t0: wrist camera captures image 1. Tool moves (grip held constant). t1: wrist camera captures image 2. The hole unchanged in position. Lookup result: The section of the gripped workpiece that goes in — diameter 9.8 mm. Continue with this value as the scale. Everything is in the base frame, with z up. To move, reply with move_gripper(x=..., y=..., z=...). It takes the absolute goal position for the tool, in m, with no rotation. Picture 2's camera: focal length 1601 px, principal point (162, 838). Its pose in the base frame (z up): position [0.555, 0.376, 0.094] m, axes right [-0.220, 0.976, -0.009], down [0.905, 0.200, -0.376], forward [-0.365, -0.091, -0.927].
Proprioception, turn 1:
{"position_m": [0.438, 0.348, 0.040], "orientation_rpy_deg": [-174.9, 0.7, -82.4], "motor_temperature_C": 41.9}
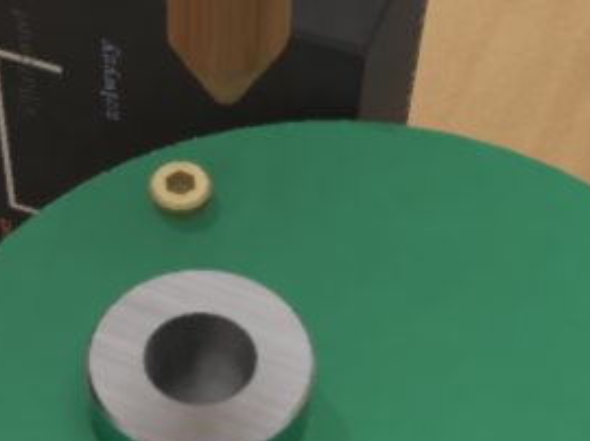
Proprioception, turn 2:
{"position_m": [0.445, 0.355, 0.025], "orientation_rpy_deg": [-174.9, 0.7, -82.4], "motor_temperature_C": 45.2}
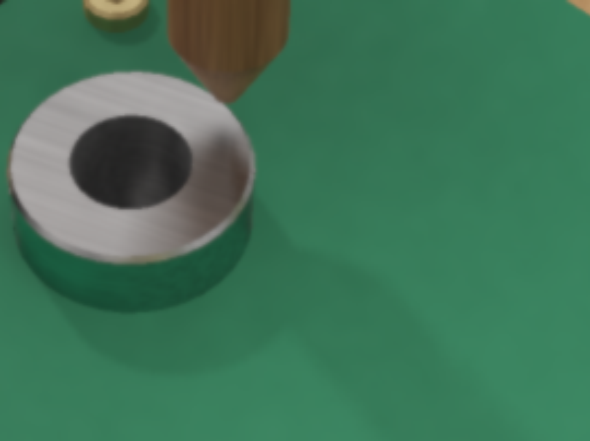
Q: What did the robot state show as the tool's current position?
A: [0.445, 0.355, 0.025]
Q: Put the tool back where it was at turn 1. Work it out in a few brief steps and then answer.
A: Now at [0.445, 0.355, 0.025]
Move by [-0.007, -0.007, 0.015]
x: 0.445 - 0.007 = 0.438
y: 0.355 - 0.007 = 0.348
z: 0.025 + 0.015 = 0.040
Answer: move_gripper(x=0.438, y=0.348, z=0.040)
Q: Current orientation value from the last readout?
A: [-174.9, 0.7, -82.4]
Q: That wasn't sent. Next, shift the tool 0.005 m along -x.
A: move_gripper(x=0.440, y=0.355, z=0.025)
